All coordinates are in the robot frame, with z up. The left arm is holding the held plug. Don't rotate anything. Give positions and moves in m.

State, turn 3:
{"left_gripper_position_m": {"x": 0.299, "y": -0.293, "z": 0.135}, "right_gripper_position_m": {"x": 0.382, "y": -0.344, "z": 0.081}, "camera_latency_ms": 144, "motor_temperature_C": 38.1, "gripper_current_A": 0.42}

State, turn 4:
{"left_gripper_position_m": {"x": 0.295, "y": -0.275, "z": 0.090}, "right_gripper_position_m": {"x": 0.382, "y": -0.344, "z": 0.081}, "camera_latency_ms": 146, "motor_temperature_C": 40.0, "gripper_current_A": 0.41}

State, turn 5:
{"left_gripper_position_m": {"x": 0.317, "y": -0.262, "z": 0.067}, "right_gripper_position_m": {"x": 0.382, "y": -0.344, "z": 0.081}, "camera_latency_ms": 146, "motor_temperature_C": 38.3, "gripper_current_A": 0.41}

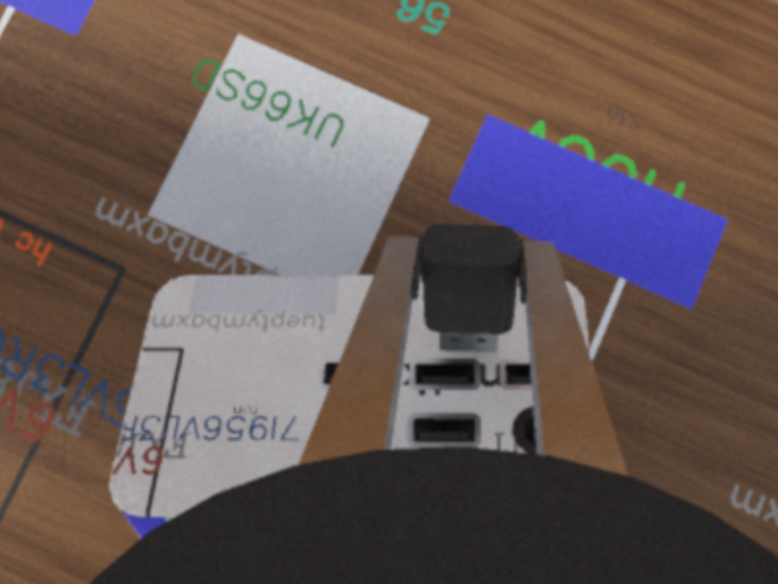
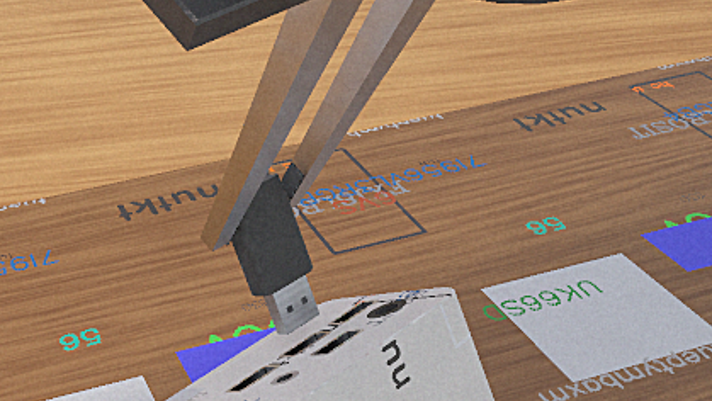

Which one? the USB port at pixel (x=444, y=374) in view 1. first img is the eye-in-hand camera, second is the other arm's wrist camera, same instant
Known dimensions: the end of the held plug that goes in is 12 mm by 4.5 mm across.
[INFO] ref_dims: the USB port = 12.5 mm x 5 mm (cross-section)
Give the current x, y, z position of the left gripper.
{"x": 0.317, "y": -0.262, "z": 0.067}

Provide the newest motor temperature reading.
38.3 C
